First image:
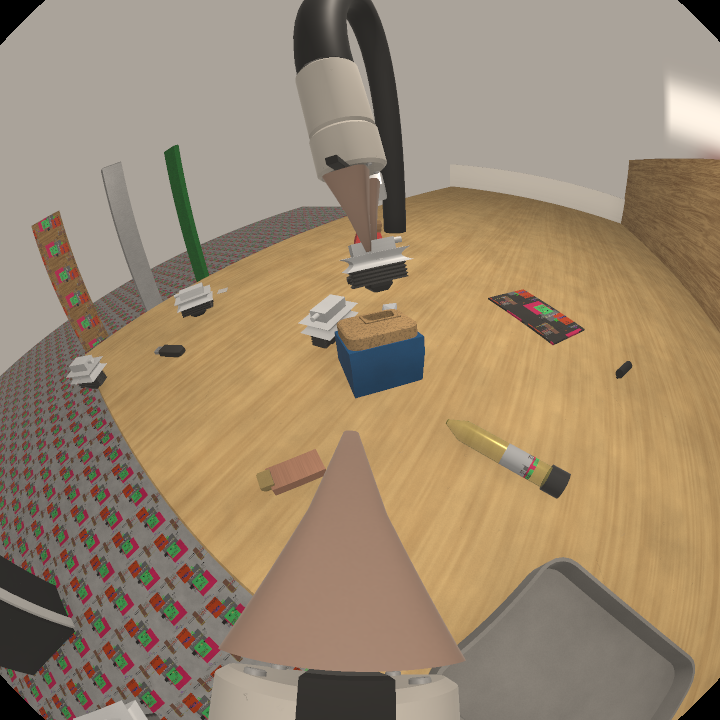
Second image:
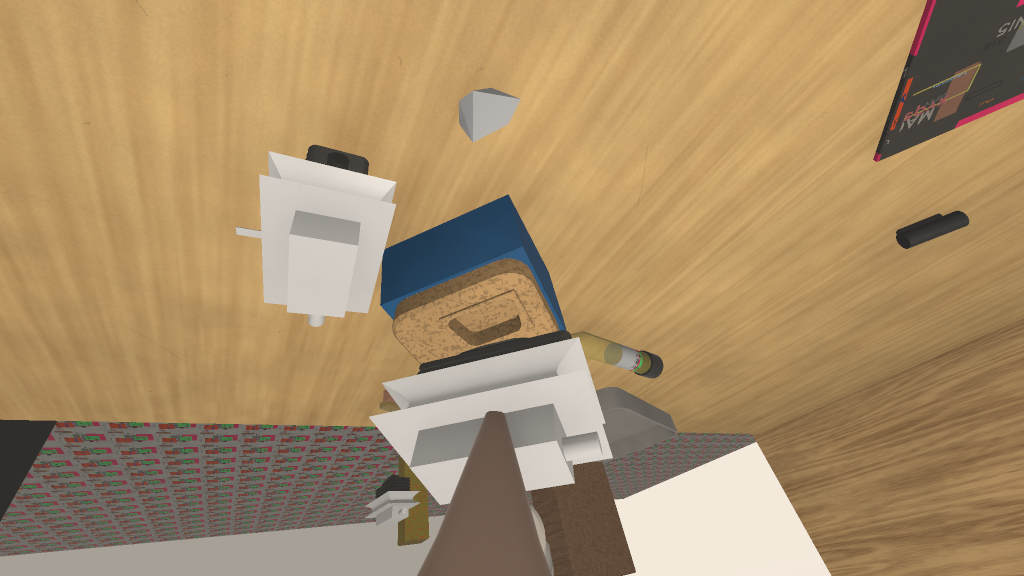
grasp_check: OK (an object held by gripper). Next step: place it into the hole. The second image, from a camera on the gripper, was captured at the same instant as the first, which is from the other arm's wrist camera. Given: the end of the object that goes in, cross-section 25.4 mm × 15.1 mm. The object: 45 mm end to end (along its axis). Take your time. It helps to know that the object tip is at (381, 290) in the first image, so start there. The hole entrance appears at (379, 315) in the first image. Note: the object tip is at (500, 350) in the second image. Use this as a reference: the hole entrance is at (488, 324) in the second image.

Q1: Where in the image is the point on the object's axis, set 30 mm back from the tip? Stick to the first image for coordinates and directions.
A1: (374, 257)
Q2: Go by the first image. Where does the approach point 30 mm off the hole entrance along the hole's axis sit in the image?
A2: (375, 282)
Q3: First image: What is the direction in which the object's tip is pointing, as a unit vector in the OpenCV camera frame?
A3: [0.22, 0.91, 0.34]
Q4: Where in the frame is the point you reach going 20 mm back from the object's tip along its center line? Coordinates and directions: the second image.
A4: (498, 395)
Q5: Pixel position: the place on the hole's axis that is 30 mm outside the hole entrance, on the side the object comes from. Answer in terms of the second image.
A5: (491, 385)
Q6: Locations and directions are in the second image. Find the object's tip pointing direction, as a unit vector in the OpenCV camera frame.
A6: [0.02, -0.55, 0.83]
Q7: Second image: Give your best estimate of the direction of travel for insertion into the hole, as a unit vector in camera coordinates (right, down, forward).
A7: [-0.09, -0.62, 0.78]
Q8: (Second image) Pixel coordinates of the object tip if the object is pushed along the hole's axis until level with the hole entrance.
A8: (497, 310)
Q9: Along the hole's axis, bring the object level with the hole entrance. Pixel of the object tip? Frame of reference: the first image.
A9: (384, 312)
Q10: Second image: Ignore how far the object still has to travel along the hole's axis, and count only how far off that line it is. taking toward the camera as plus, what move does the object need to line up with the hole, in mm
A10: -7.0 mm
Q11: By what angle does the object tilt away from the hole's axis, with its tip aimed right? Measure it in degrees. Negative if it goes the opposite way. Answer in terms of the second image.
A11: 6
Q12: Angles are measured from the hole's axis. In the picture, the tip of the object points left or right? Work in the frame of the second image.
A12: right
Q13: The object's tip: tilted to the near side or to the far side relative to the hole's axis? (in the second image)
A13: Far side
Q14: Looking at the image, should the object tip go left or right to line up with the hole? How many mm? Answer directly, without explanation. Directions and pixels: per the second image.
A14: Left, 4.0 mm
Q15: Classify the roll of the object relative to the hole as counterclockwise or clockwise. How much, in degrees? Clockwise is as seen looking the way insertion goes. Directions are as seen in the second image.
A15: Clockwise, 5°
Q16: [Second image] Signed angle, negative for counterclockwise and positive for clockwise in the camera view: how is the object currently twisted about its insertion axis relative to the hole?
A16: 5°
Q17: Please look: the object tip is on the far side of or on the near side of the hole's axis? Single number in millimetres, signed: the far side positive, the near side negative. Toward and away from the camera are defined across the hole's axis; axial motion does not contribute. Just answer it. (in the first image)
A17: 6.6
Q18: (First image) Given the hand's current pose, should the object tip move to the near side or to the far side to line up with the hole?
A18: Near side
